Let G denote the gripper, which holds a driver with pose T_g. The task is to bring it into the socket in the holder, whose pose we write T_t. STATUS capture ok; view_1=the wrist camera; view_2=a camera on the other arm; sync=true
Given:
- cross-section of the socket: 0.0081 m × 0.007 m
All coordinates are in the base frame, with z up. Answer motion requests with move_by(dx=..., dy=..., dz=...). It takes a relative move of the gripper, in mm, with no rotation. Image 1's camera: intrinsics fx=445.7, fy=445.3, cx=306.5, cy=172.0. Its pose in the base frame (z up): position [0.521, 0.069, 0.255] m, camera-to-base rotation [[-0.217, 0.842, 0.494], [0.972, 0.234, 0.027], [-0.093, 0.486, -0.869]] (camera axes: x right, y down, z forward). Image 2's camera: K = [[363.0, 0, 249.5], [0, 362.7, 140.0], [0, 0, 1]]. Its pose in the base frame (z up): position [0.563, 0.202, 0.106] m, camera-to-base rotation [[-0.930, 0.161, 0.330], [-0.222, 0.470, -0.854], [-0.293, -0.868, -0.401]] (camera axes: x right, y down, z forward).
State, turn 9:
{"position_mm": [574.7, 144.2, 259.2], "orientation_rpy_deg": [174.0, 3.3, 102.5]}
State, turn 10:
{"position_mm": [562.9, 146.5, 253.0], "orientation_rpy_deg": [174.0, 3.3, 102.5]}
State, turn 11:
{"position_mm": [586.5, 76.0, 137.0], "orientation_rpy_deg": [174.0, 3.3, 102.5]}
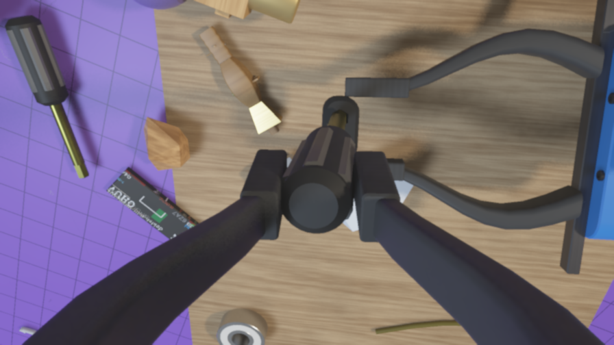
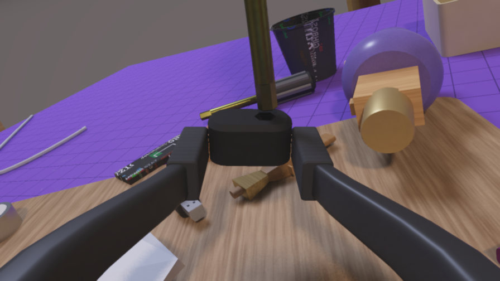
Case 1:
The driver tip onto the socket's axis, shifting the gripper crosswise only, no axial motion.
move_by(dx=0.7, dy=1.1, dz=0.2)
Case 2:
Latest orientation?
[174.0, 3.3, 102.5]
